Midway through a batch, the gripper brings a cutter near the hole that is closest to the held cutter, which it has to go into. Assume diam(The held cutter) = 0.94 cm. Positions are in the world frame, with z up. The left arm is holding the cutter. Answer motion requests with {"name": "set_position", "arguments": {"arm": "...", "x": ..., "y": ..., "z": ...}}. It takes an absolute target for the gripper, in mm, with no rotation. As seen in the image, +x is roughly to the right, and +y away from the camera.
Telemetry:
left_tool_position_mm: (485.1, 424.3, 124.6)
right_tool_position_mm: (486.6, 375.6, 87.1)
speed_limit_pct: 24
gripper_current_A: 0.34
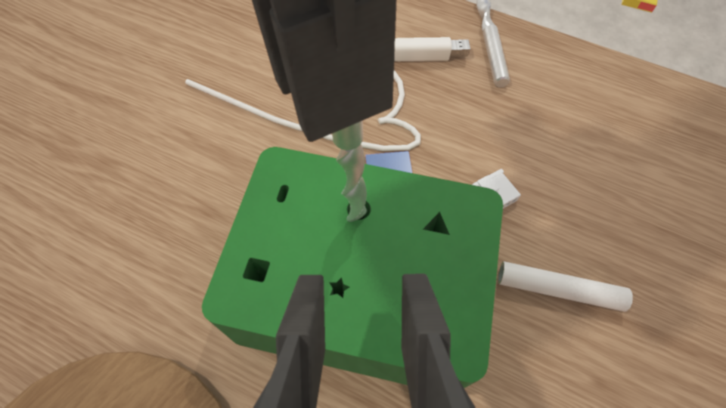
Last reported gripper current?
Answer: 0.34 A
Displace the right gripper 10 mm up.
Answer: {"name": "set_position", "arguments": {"arm": "right", "x": 486.6, "y": 375.6, "z": 97.1}}
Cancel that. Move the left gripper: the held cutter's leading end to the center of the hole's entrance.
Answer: {"name": "set_position", "arguments": {"arm": "left", "x": 486.6, "y": 428.2, "z": 121.7}}
